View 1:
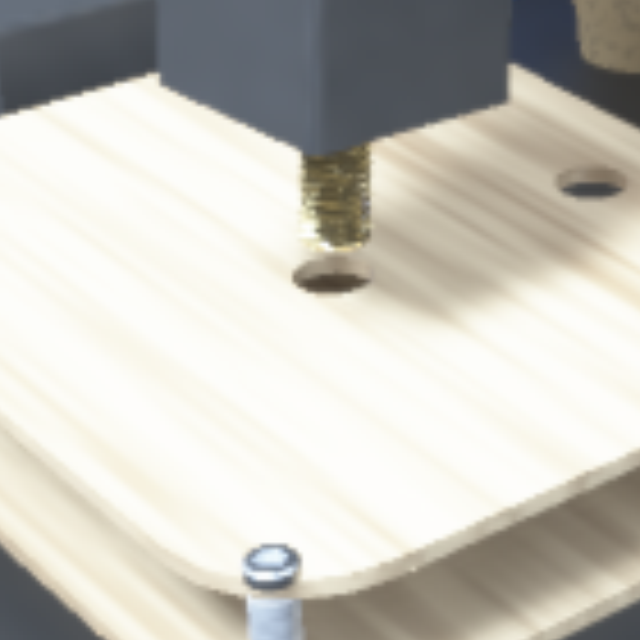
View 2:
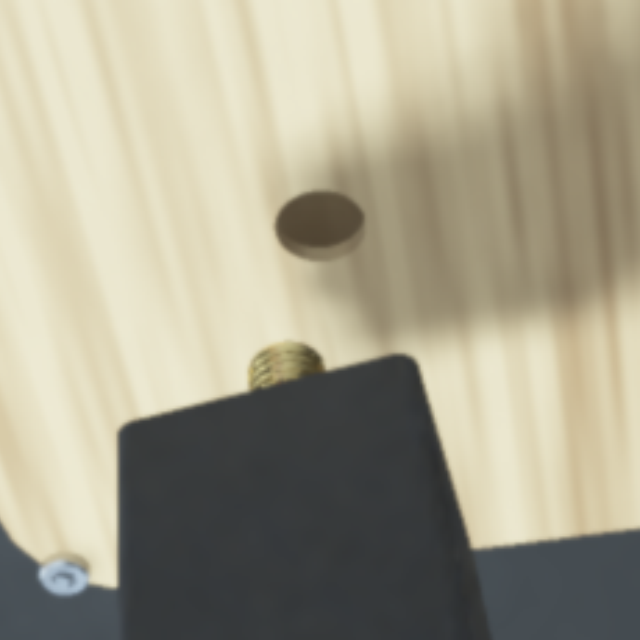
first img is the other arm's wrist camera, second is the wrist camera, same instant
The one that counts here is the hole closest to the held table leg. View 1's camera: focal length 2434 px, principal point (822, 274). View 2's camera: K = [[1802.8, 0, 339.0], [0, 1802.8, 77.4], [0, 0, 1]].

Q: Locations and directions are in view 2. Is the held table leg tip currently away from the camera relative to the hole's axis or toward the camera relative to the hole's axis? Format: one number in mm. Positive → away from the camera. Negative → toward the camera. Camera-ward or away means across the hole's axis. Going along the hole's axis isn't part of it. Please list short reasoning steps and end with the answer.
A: View 2: tip at (286, 369), hole at (320, 226)
View 1: tip at (335, 237), hole at (332, 275)
Let g be the gap along the axis, d the offset away from view 2's camera, and s the offset to the right in view 2
s ≈ -3.7 mm
In view 2 it looks 14.0 mm out along the axis: 0.63 g + 0.77 d + 0.01 s = 14.0
In view 1 it looks 4.1 mm out along the axis: 0.88 g - 0.44 d + 0.19 s = 4.1
Solving: g = 10.3 mm, d = 9.8 mm
=> 9.8
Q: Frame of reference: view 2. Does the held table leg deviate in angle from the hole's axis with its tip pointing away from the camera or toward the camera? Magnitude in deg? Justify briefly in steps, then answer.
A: If it were straight, the held table leg would be seen about 44° from end-on
It's seen about 41° from end-on
Its rear end leans 44 - 41 = 3° toward the camera, so its tip points away from the camera
=> away, 3 degrees
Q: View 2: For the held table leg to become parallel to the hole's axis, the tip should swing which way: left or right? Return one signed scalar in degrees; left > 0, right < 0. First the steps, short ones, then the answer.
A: Tip at (286, 369)
30 mm back along its center line: (313, 604)
If it were straight, that would be at (287, 615)
The difference has a component of 25.6 px right
At about 11.74 px/mm, that's 25.6 / 11.74 = 2.2 mm
Its rear end leans asin(2.2 / 30) = 4° that way, so its tip points left
=> -4
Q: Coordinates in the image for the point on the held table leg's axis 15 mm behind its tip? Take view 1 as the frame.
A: (335, 110)
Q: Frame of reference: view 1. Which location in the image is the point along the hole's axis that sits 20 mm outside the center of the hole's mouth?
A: (323, 118)
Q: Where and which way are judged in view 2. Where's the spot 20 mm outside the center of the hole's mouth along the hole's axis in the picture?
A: (325, 365)
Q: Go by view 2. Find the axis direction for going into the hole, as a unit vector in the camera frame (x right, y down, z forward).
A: [-0.03, -0.57, 0.82]
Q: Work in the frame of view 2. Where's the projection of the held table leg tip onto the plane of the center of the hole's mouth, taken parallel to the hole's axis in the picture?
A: (285, 300)
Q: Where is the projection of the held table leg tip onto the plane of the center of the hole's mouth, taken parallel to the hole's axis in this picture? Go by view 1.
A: (340, 319)
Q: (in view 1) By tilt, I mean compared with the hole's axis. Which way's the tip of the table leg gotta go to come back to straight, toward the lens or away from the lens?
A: Away
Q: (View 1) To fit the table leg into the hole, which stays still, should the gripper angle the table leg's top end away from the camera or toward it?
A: Angle the top end 4 degrees toward the camera.
